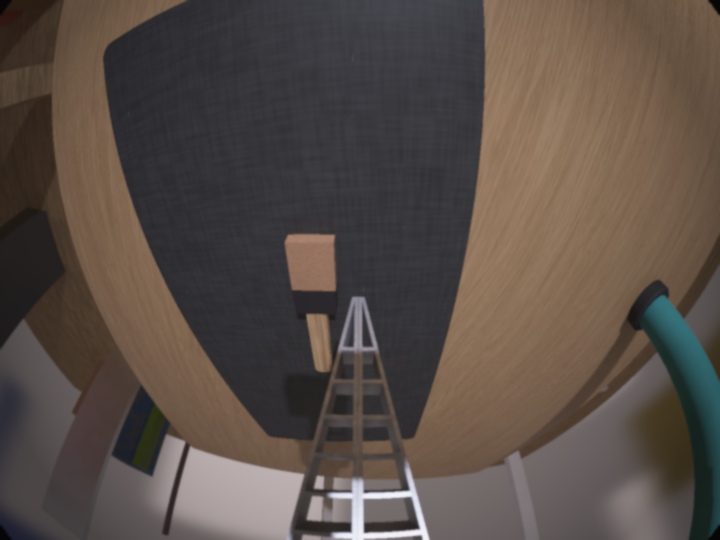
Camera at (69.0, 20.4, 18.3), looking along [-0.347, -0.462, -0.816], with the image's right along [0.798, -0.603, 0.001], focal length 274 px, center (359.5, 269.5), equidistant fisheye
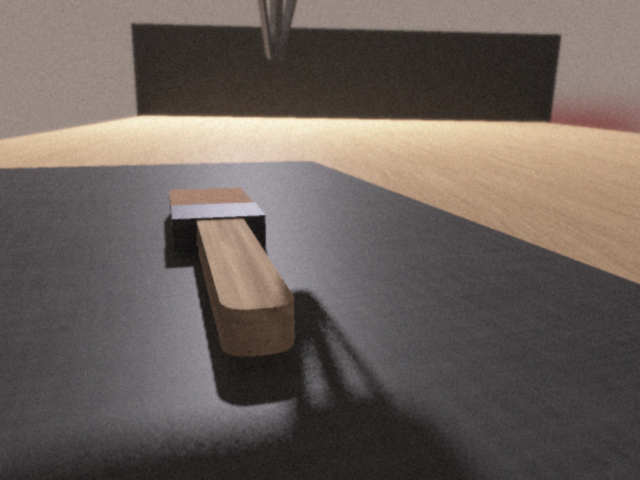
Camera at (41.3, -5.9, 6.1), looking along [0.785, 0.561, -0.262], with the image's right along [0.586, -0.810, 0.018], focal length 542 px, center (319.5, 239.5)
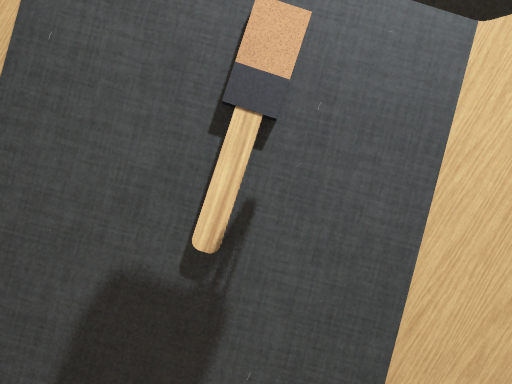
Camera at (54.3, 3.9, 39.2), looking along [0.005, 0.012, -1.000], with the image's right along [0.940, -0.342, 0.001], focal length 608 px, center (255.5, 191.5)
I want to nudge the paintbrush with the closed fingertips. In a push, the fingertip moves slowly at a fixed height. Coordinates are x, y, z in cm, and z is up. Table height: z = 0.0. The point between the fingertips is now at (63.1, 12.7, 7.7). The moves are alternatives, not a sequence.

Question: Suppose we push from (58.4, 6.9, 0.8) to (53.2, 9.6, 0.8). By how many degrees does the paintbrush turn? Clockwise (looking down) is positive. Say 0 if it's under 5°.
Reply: 22

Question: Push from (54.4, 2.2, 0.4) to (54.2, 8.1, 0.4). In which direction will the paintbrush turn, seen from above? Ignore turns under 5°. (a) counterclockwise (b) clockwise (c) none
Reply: b

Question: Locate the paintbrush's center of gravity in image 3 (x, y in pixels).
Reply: (249, 110)

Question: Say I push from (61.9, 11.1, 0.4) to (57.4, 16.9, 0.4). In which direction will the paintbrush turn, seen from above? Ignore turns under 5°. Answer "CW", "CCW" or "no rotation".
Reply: CCW

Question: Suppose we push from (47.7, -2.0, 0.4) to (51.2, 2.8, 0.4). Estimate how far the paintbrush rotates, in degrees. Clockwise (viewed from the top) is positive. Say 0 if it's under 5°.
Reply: 0

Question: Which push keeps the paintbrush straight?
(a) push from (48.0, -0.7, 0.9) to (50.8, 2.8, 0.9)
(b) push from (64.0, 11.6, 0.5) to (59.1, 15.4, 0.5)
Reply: (a)

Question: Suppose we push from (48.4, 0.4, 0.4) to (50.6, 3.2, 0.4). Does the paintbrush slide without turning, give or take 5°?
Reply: Yes

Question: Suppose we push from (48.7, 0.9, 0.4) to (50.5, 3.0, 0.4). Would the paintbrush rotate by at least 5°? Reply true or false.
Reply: false

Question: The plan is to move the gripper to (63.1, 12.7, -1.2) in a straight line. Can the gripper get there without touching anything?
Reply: No.

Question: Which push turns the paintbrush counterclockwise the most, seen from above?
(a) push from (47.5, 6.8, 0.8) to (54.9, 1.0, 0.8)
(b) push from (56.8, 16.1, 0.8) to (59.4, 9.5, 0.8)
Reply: (a)

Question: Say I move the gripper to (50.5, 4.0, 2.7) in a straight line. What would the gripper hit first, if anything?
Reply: Nothing
